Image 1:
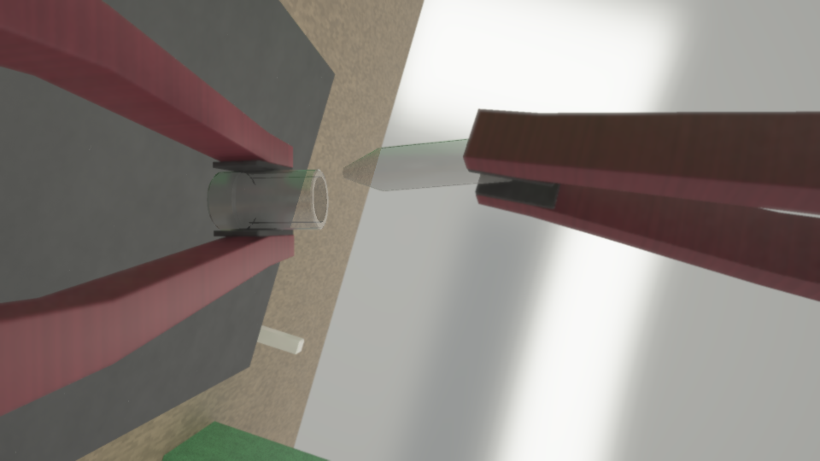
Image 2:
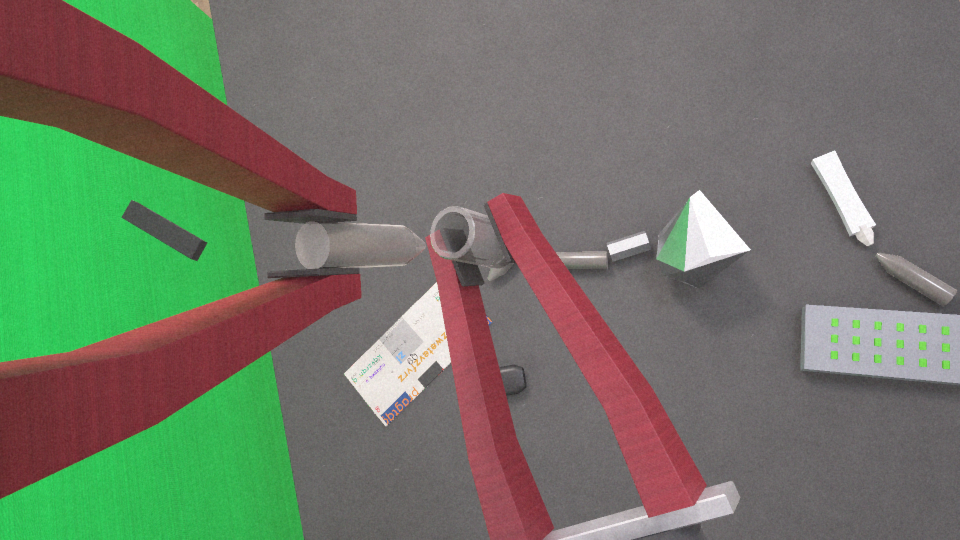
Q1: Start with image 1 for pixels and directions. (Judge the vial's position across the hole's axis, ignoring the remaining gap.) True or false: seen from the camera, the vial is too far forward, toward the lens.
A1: True
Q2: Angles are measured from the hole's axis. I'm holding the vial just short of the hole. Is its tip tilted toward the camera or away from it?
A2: Away from the camera.
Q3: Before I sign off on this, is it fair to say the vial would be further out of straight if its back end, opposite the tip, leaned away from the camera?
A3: No
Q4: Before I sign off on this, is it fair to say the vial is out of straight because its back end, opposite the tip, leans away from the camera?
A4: No
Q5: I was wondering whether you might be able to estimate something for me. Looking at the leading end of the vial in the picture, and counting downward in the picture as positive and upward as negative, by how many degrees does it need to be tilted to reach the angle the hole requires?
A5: -4°
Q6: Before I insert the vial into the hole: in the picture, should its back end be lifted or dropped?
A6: Dropped
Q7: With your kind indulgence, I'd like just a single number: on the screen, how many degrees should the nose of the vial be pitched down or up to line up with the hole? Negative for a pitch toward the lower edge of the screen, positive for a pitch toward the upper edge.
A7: +4°
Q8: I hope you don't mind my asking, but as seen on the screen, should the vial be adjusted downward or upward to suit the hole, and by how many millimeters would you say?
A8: Downward, 7.6 mm
